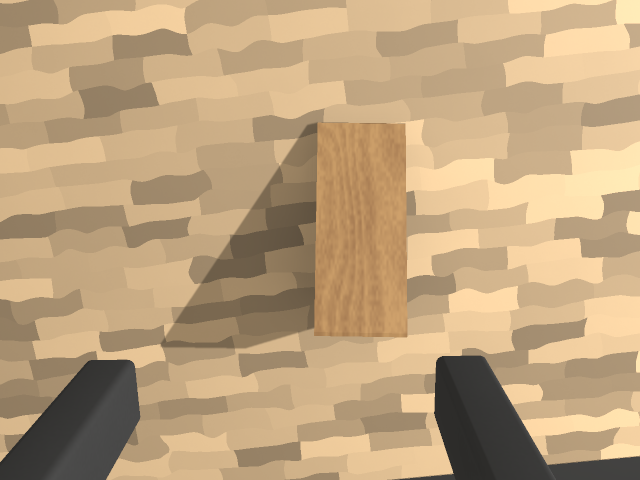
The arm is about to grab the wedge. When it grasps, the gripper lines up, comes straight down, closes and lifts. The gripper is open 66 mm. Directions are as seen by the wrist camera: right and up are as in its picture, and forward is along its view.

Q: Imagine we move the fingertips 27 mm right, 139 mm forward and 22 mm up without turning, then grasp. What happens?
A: The fingers miss it, and close on air.

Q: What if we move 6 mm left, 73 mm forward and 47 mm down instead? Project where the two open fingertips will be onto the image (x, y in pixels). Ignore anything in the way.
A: (185, 471) and (375, 469)

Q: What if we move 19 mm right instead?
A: (222, 388) and (517, 385)

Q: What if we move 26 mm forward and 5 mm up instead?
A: (169, 346) and (414, 343)

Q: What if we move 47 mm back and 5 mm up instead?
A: (41, 430) and (493, 426)

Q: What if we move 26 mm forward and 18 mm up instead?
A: (168, 295) and (415, 292)

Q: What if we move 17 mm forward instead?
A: (160, 371) and (420, 368)

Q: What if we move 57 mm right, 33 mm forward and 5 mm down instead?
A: (378, 374) and (614, 372)

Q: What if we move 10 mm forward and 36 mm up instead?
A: (152, 227) and (426, 223)
